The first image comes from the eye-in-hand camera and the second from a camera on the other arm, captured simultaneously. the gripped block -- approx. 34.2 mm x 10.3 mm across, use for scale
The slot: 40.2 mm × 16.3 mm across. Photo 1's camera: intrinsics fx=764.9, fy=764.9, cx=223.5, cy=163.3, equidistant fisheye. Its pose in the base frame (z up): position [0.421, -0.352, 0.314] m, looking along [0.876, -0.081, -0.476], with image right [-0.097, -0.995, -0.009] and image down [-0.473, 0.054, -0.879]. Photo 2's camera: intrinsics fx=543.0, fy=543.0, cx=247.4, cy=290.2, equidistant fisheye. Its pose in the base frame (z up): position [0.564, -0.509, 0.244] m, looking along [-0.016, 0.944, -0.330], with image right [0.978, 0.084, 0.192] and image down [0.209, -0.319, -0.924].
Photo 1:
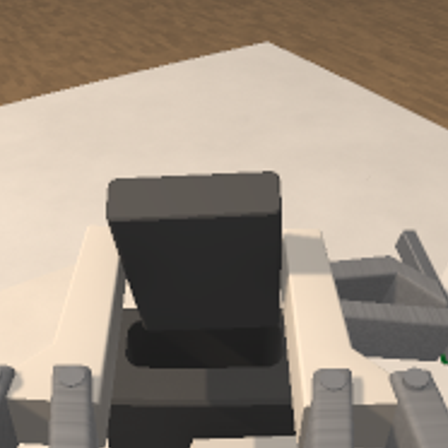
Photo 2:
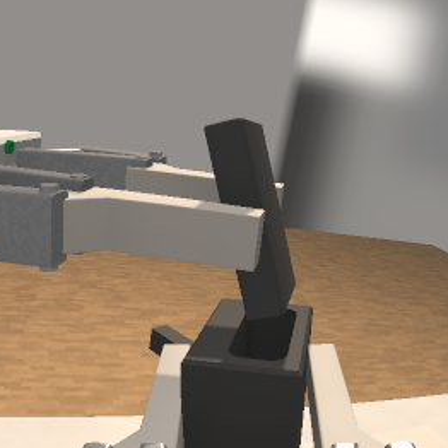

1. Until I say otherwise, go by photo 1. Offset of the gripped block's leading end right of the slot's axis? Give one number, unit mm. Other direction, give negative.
1.9
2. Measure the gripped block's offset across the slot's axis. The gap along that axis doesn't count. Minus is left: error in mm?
1.9 mm
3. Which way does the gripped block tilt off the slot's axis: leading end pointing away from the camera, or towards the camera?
Away
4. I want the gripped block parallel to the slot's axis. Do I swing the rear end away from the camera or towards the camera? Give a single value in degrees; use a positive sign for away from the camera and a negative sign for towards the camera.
15
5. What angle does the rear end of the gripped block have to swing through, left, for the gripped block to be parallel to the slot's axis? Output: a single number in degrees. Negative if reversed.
-4
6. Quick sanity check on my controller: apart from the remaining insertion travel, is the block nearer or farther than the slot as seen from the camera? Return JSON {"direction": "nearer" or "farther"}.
{"direction": "farther"}
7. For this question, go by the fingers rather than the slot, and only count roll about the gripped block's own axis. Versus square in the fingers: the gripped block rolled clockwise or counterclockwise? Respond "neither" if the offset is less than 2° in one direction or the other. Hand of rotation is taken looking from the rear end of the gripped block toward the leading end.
neither
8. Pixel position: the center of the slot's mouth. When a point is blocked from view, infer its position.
(204, 343)
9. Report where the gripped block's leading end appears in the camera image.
(211, 311)
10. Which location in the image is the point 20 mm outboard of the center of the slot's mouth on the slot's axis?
(203, 290)
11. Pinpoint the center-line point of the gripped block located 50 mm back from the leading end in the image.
(193, 197)
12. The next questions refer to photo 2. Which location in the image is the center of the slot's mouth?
(265, 330)
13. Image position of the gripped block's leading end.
(273, 301)
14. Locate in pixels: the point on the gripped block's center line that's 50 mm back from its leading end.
(236, 128)
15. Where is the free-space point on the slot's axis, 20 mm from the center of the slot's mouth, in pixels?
(268, 265)
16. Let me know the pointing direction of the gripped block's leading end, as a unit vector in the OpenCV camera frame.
[0.21, 0.95, 0.21]
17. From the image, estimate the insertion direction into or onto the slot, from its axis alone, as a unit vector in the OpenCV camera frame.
[-0.04, 0.95, 0.32]
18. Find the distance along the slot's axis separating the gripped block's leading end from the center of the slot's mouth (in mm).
10.0 mm
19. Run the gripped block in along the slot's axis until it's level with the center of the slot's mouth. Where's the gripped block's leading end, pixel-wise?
(272, 333)
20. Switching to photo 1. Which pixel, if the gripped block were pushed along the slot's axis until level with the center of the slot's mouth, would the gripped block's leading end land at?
(211, 336)
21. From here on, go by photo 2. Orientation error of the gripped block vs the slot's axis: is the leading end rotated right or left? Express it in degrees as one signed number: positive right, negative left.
15
